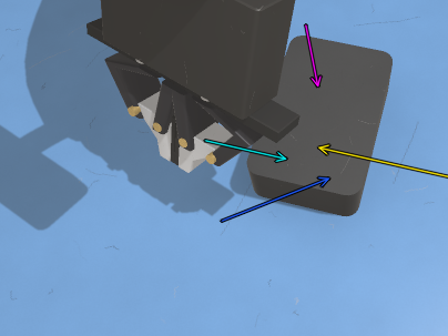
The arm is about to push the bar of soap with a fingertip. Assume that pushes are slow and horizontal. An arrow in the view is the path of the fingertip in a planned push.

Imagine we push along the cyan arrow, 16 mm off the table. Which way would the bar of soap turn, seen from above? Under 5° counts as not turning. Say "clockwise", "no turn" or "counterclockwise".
counterclockwise
